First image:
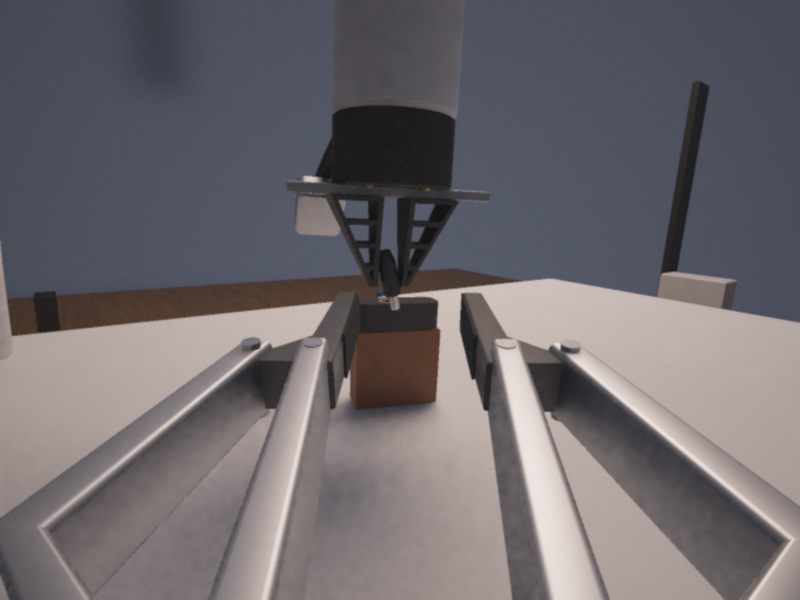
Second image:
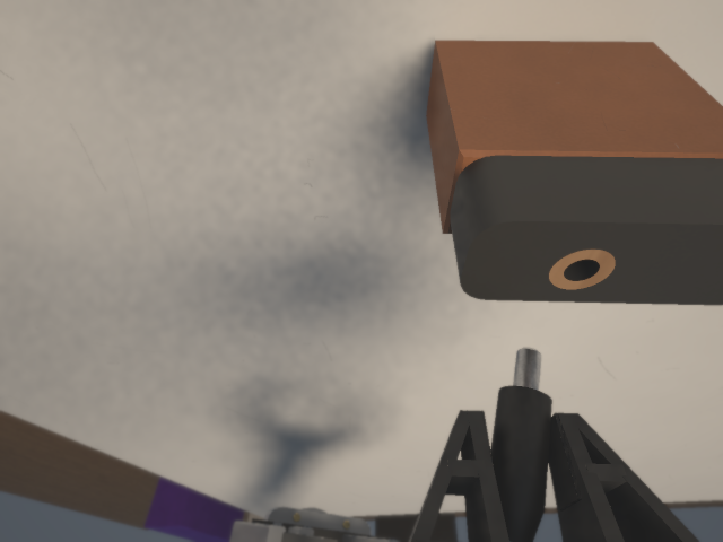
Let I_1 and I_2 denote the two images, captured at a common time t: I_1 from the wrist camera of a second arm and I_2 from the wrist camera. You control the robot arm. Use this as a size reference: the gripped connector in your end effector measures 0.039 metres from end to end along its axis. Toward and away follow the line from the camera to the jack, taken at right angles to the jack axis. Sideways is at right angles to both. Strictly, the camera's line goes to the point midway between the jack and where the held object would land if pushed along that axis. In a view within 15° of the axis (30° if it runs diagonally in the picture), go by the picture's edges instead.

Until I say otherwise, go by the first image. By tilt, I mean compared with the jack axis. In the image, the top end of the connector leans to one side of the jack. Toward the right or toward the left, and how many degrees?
Toward the left, 12°
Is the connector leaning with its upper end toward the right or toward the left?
Its upper end is leaning toward the left.
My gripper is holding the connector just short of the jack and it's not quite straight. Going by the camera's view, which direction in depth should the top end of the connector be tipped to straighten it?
Away from the camera
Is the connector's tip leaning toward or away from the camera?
It's leaning away from the camera.
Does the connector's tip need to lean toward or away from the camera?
It needs to lean toward the camera.
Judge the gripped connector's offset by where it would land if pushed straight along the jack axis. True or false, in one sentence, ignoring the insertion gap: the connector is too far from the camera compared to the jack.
False, it is not too far from the camera.
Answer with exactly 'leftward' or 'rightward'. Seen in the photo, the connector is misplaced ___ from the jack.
rightward
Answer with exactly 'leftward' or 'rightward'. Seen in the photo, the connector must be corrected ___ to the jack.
leftward
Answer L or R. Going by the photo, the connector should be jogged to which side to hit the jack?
L
